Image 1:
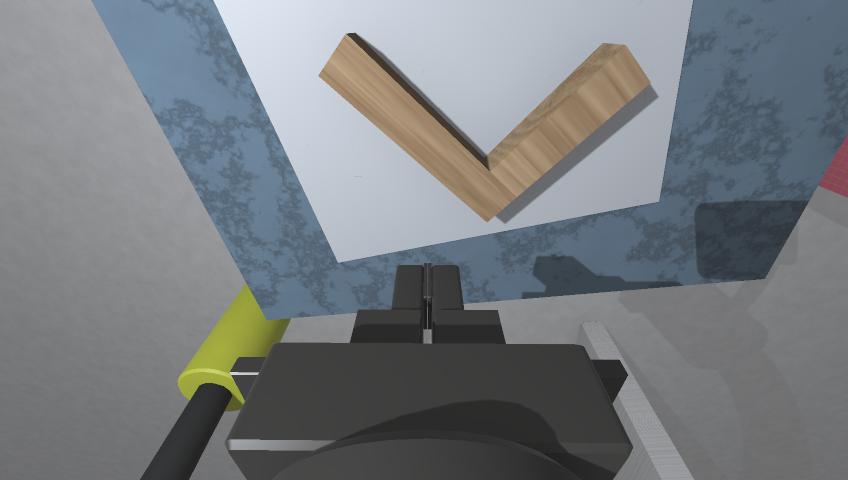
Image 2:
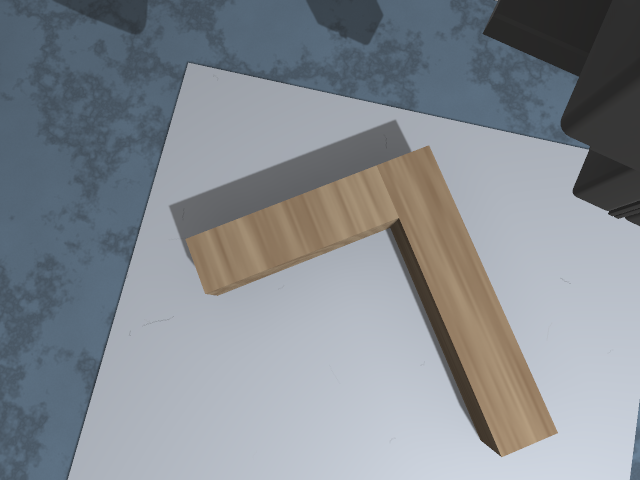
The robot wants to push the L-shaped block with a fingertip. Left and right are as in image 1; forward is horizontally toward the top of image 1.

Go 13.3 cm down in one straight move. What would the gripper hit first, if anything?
The L-shaped block
